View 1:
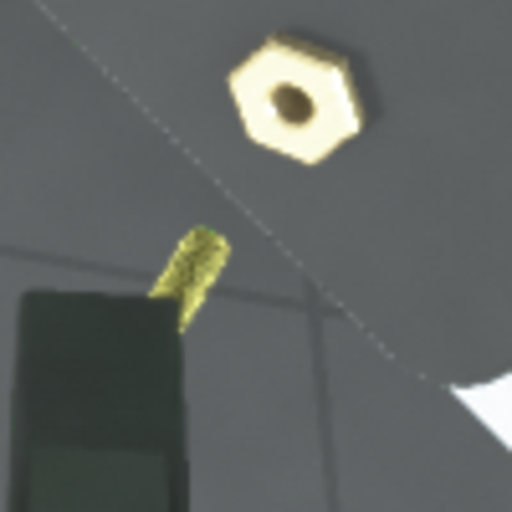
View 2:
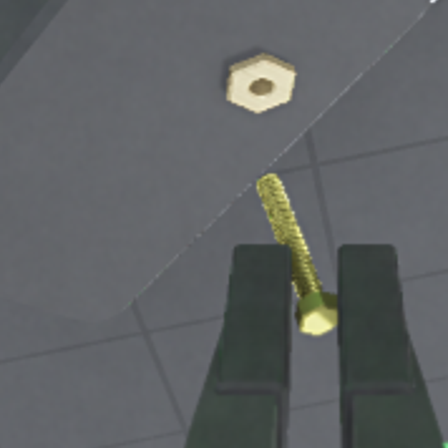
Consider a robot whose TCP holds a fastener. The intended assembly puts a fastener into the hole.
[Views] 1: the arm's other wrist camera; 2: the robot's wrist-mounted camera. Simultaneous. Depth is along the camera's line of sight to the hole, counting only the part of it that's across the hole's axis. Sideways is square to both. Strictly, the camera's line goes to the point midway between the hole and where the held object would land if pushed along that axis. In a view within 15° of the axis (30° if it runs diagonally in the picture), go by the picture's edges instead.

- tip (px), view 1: (209, 243)
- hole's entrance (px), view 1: (290, 106)
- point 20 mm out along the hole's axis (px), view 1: (166, 268)
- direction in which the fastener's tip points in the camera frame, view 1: [0.44, -0.68, 0.58]
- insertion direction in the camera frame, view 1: [0.45, -0.56, 0.69]
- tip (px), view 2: (267, 181)
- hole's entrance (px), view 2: (261, 88)
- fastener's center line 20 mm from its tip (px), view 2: (317, 310)
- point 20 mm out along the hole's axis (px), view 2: (281, 203)
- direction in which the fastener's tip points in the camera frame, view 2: [-0.31, -0.67, 0.67]
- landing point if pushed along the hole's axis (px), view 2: (250, 78)
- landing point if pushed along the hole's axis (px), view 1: (319, 97)

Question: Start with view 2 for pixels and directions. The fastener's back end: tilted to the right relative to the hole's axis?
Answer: yes

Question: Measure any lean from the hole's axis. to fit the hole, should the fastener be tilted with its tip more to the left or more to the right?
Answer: right

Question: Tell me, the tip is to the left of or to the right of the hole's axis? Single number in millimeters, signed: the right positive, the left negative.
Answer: -1.2

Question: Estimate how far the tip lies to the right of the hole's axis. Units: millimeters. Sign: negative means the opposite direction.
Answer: -1.2

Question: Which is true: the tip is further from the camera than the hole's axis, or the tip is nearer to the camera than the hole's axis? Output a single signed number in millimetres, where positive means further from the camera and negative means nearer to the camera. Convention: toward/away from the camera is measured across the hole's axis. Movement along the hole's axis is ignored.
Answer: -2.2

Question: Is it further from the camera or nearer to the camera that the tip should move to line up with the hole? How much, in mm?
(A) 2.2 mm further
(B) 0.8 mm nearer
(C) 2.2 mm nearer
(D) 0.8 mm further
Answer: A
